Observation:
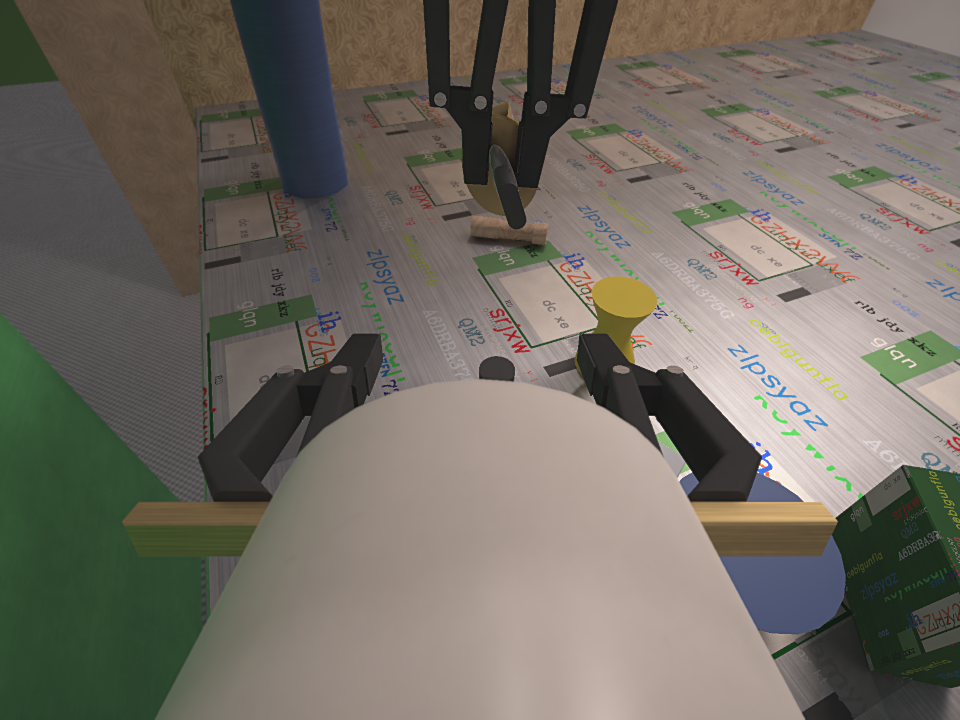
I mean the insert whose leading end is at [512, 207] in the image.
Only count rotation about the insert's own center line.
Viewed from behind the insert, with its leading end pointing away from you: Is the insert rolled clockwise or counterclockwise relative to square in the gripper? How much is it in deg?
clockwise, 24°

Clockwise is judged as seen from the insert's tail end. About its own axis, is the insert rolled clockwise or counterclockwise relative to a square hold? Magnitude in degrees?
clockwise, 24°

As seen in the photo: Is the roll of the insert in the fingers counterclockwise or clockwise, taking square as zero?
counterclockwise

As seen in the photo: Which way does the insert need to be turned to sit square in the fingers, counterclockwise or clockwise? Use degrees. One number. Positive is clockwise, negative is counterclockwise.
24
